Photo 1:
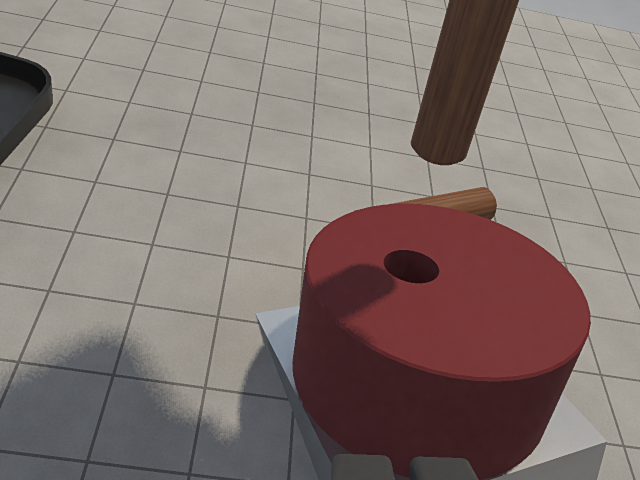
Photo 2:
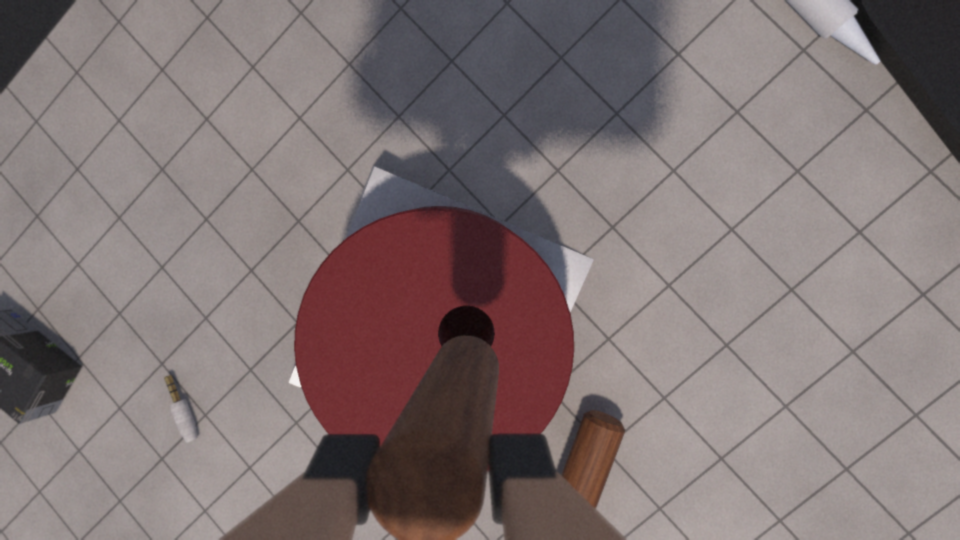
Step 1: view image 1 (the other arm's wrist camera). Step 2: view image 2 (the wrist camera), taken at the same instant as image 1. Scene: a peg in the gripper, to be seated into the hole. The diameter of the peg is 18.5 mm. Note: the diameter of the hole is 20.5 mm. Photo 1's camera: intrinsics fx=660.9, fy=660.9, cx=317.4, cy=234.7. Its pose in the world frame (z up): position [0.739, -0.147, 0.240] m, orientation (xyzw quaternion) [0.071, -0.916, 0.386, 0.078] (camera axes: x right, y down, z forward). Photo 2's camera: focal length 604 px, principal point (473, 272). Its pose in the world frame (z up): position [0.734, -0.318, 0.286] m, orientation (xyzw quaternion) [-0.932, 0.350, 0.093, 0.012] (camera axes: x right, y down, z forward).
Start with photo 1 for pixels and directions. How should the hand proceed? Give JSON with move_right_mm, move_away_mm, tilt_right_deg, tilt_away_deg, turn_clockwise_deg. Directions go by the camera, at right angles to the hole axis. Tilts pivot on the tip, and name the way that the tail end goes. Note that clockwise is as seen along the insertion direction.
{"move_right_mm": 0.5, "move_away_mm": 0.9, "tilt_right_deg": -3, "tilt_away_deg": 5, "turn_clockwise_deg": 0}
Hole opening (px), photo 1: (411, 266)
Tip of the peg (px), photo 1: (437, 153)
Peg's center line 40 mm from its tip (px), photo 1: (473, 34)
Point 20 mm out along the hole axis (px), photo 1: (422, 219)
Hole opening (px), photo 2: (466, 333)
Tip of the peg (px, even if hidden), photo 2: (467, 366)
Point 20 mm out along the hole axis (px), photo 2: (466, 347)
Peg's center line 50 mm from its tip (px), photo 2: (447, 424)
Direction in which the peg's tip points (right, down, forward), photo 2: [0.07, -0.08, 0.99]
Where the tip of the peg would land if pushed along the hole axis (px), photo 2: (466, 330)
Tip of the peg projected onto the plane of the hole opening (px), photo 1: (409, 267)
